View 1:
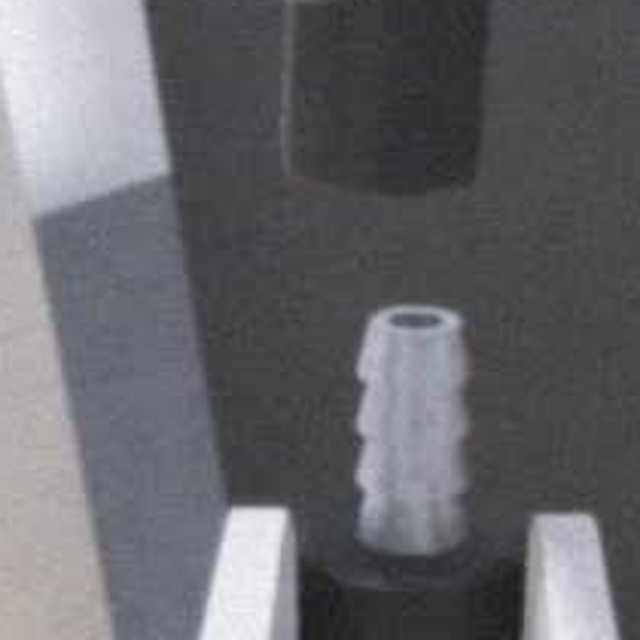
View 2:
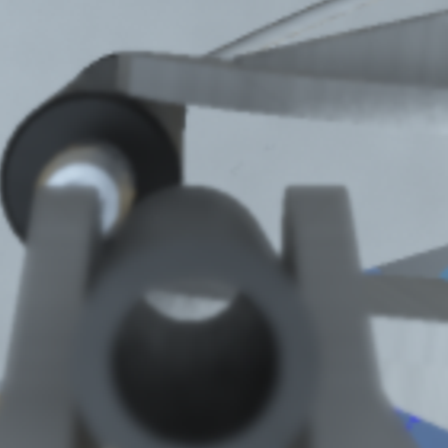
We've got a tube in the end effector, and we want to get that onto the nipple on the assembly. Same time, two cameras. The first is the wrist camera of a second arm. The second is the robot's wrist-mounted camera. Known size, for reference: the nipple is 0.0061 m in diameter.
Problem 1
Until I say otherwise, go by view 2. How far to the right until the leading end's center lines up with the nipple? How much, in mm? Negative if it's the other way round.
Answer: -6.8
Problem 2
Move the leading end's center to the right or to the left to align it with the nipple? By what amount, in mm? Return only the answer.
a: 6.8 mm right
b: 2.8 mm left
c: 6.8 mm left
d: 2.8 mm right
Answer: c
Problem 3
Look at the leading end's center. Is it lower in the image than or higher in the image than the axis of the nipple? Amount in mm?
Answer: Lower, 2.7 mm
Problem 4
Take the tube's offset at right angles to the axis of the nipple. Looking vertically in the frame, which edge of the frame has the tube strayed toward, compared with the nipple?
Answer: The bottom edge
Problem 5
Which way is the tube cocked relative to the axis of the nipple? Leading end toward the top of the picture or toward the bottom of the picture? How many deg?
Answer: Down, 3 degrees
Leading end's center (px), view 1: (379, 173)
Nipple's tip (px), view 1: (415, 320)
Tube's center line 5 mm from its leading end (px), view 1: (385, 67)
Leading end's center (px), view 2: (189, 264)
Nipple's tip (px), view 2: (80, 202)
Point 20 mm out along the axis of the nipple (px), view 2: (60, 242)
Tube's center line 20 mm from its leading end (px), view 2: (192, 302)
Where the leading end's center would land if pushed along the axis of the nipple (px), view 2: (189, 244)
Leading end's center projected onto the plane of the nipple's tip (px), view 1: (377, 361)
